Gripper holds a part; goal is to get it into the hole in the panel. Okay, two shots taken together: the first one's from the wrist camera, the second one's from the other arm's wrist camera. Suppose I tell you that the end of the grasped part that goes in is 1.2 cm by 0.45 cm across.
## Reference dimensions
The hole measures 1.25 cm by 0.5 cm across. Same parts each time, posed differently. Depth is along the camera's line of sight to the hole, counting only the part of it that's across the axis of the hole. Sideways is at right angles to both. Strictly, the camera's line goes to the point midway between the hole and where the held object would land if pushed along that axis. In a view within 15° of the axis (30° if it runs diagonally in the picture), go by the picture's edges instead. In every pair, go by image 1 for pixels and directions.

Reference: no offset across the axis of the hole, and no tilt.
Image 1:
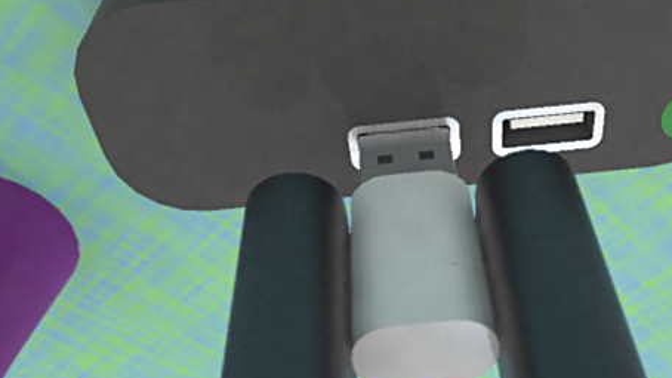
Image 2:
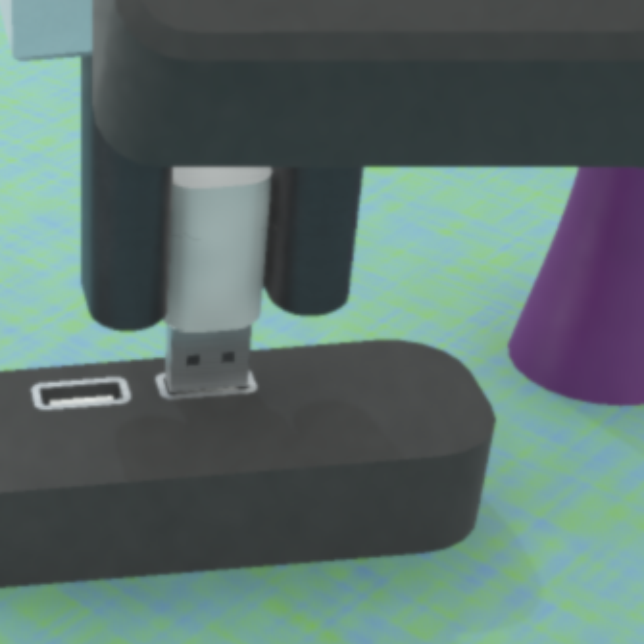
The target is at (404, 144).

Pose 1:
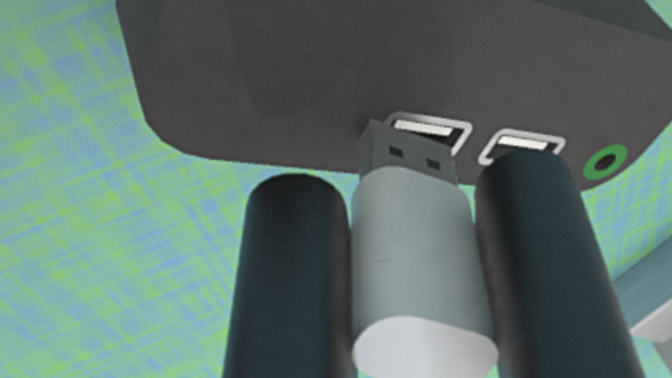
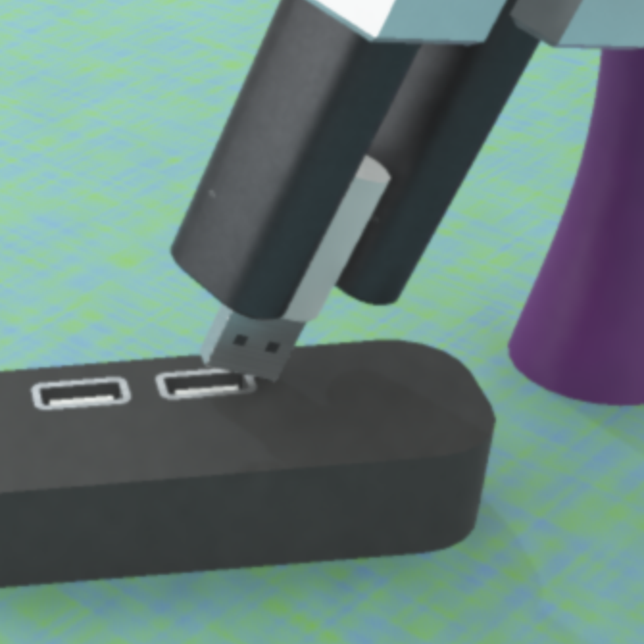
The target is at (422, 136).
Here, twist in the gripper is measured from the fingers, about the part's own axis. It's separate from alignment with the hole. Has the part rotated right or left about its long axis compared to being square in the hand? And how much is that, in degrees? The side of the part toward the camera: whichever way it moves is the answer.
right, 30 degrees

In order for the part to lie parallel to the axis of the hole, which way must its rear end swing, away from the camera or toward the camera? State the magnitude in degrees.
away, 16 degrees

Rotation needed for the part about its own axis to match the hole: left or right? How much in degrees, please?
right, 2 degrees

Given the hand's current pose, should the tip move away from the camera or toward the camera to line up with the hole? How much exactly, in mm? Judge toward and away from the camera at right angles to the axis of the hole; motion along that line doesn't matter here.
away, 3.7 mm
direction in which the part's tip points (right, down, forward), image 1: [-0.05, -0.67, 0.74]

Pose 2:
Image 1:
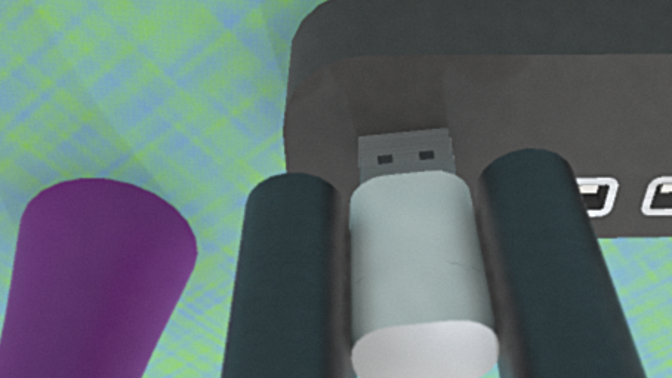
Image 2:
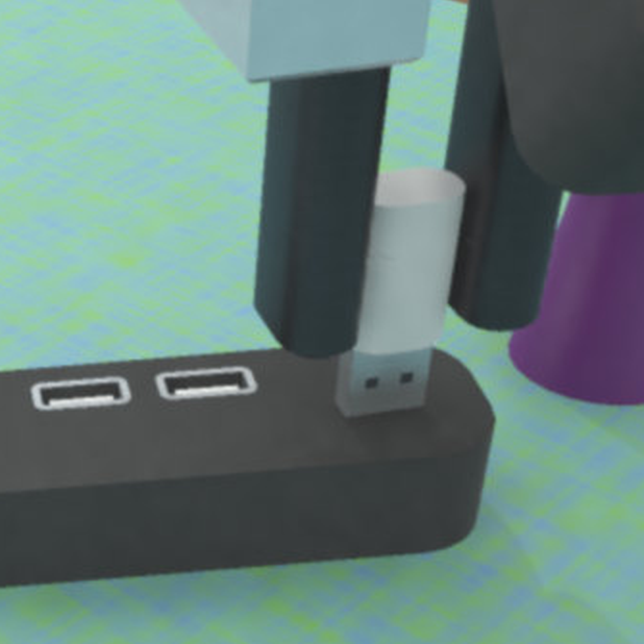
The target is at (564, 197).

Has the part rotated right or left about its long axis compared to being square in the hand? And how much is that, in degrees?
0 degrees

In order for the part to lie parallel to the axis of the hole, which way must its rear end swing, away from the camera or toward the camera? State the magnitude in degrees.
0 degrees

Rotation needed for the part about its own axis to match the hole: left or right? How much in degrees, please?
right, 6 degrees

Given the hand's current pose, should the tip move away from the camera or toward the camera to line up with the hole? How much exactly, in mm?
away, 16.2 mm
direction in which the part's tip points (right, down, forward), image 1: [-0.05, -0.67, 0.74]

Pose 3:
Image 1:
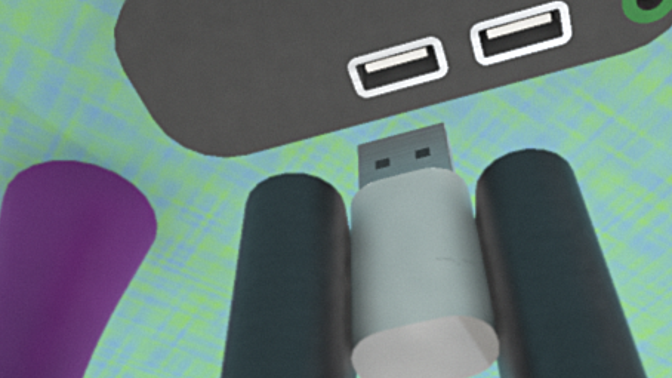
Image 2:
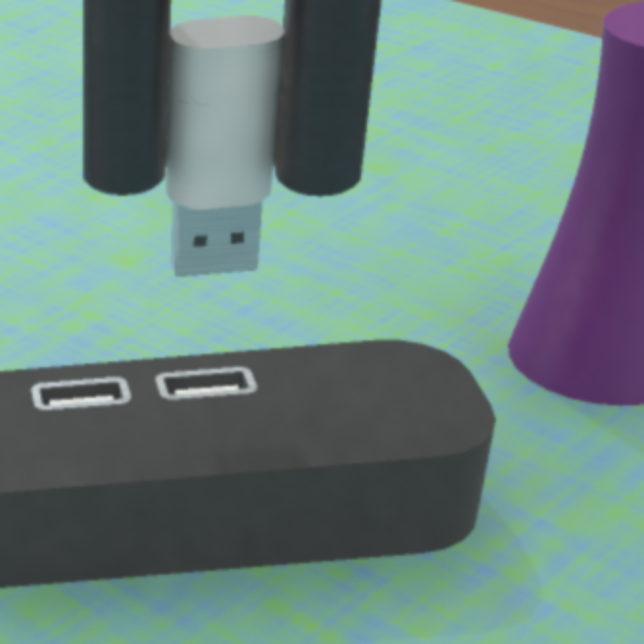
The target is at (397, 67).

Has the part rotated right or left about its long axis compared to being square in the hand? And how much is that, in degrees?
left, 11 degrees

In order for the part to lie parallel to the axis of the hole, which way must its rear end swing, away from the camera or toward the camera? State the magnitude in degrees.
0 degrees

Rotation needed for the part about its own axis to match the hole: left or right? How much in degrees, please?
0 degrees

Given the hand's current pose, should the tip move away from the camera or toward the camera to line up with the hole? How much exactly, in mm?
away, 0.2 mm
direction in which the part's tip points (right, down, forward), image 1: [-0.05, -0.66, 0.75]

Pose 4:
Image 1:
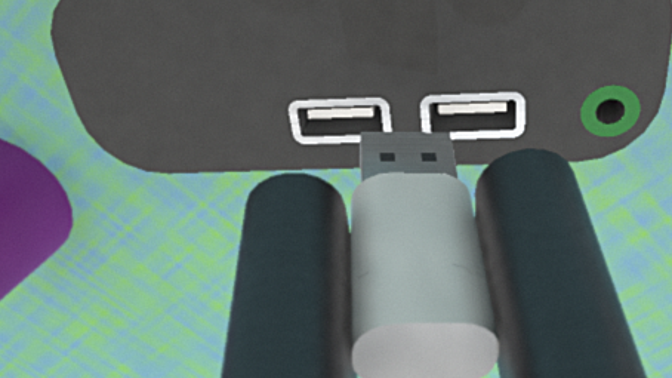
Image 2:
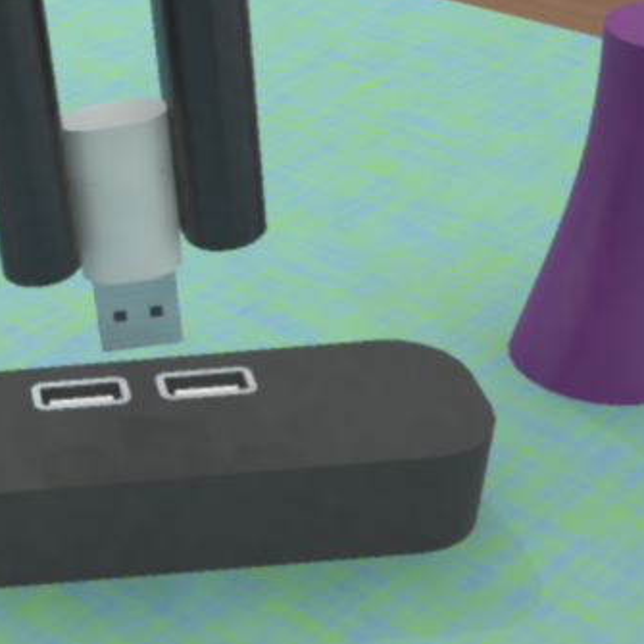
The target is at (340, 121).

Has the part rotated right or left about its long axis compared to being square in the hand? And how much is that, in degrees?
right, 8 degrees

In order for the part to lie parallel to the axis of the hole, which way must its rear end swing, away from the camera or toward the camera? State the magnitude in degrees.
toward, 4 degrees

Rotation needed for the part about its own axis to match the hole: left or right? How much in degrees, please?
left, 8 degrees

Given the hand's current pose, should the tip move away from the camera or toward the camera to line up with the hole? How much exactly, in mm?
away, 4.1 mm
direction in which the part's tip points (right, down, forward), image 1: [-0.05, -0.67, 0.74]

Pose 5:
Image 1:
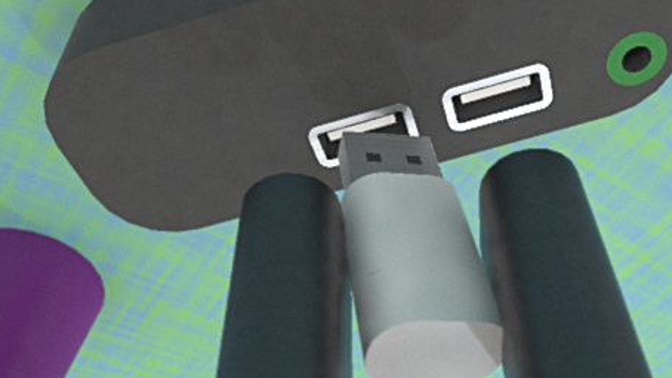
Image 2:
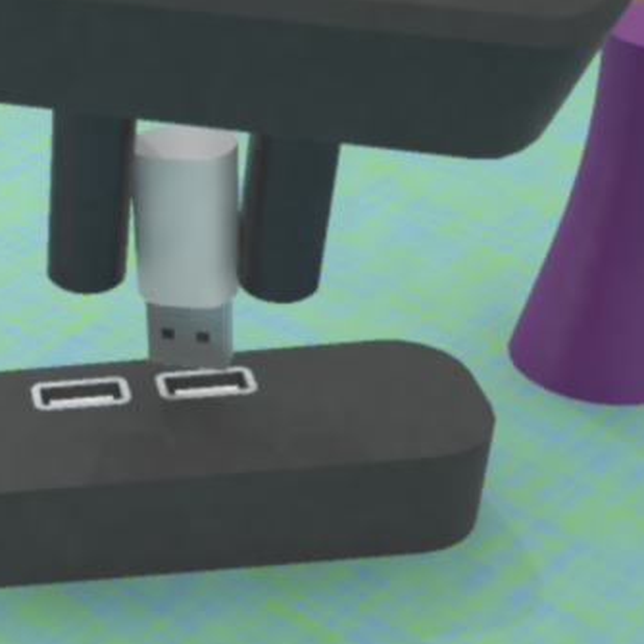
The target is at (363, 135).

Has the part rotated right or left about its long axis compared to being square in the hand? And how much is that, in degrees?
right, 17 degrees

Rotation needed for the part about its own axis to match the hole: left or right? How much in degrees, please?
left, 27 degrees

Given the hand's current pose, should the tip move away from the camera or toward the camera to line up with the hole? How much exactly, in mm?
away, 1.6 mm
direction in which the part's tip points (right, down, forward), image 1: [-0.17, -0.66, 0.74]
